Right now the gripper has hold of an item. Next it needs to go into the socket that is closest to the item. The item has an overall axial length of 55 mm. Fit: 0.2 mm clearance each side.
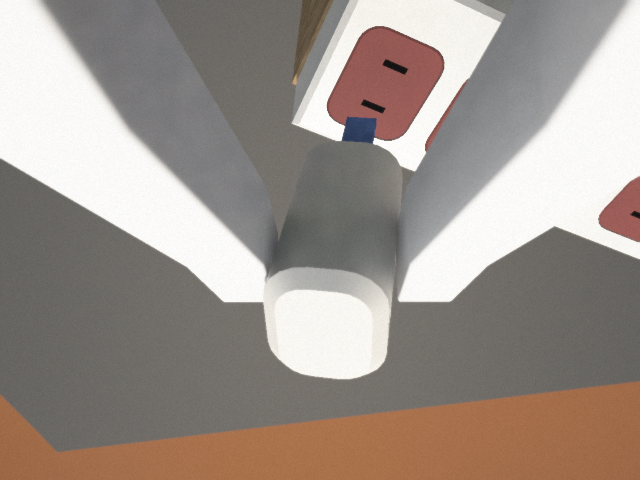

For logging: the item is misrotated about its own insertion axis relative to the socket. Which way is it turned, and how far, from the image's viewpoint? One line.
counterclockwise 25.1 degrees
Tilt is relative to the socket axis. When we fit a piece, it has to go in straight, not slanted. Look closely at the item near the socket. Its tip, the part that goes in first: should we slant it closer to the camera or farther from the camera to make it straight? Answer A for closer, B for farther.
A
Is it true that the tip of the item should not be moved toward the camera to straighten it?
No
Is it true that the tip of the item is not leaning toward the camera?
Yes
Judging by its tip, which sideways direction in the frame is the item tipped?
Right
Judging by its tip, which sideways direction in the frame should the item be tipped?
Left
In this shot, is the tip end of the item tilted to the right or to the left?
It's tilted to the right.
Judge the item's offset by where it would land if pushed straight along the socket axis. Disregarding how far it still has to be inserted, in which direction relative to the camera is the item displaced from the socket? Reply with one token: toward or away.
toward
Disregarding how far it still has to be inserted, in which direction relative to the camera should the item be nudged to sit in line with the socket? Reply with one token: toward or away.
away
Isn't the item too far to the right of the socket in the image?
No
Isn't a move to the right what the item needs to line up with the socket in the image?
Yes
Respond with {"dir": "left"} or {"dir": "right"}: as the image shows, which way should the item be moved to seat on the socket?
{"dir": "right"}
